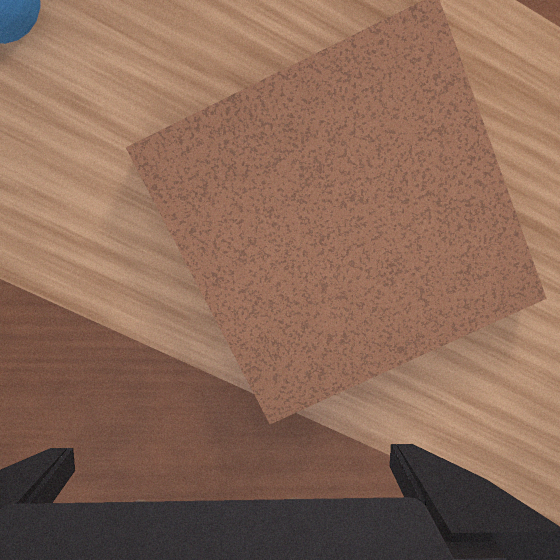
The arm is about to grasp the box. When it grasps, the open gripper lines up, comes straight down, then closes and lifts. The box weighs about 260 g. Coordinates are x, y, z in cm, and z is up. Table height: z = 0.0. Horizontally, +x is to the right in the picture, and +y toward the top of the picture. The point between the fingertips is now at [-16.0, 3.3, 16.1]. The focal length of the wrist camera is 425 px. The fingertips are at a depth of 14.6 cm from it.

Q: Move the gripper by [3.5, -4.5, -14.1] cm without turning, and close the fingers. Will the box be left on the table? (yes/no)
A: yes

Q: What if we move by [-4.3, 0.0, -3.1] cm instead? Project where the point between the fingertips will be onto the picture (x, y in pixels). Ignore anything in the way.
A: [134, 414]

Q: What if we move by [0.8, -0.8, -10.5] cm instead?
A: [260, 364]
